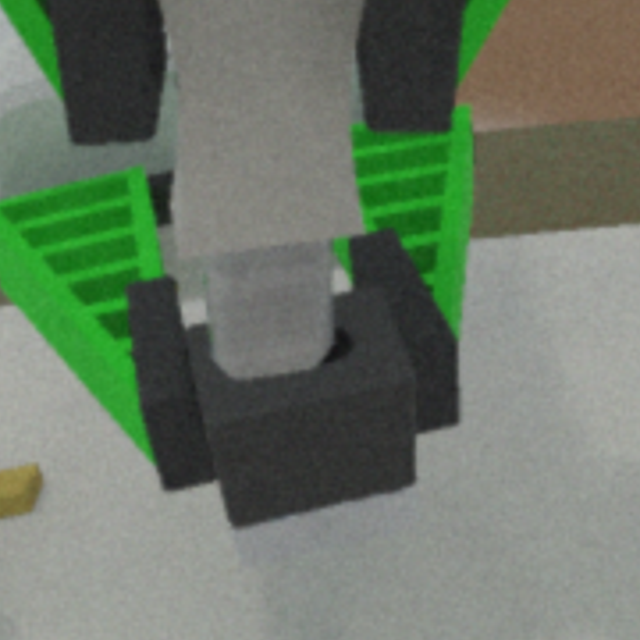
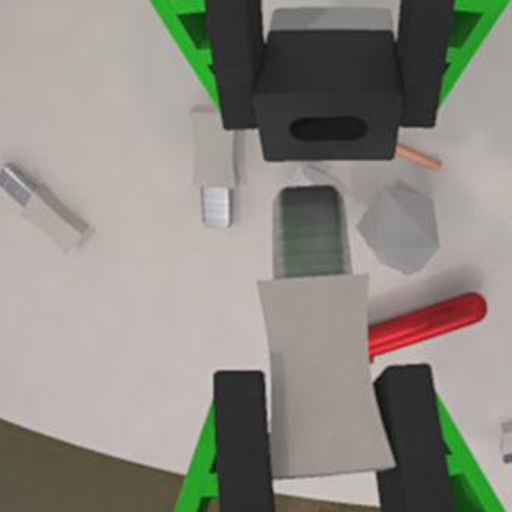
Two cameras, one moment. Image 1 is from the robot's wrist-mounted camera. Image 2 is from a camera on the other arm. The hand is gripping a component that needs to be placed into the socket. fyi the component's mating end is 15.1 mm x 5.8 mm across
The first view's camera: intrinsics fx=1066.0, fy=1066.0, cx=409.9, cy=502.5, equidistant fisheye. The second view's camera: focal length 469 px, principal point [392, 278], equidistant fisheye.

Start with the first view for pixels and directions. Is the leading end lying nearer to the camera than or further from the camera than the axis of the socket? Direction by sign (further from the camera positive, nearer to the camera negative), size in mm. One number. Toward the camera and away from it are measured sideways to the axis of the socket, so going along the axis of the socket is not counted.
-10.1
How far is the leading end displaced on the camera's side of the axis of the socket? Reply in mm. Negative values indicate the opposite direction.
10.1
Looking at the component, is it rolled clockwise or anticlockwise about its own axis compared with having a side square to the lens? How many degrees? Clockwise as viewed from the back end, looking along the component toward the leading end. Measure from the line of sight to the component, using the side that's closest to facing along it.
Anticlockwise, 7 degrees
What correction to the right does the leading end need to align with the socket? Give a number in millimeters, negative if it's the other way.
3.3
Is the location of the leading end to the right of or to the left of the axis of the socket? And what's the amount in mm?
Left, 3.3 mm
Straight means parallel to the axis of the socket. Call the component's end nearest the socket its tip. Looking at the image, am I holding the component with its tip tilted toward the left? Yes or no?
Yes
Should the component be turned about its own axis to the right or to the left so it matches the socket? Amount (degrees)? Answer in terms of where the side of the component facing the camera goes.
Right, 2 degrees
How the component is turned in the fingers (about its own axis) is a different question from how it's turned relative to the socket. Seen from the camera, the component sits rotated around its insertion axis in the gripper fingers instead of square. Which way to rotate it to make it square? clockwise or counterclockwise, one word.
clockwise
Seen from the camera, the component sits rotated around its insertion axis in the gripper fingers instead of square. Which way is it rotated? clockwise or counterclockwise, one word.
counterclockwise
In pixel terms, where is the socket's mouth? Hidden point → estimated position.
[296, 351]
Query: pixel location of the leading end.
[272, 360]
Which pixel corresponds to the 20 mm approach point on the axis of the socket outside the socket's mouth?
[282, 238]
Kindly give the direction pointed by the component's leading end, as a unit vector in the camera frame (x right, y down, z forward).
[-0.06, 0.60, 0.80]
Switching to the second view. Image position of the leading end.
[308, 192]
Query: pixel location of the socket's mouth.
[328, 129]
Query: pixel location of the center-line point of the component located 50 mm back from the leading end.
[326, 438]
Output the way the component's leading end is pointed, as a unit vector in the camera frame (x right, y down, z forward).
[-0.14, -0.89, 0.44]
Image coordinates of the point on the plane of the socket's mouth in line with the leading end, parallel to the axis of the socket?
[309, 160]
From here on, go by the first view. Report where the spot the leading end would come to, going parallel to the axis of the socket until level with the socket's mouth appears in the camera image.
[279, 408]
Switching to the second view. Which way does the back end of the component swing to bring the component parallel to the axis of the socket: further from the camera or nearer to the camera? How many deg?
Nearer, 1 degree
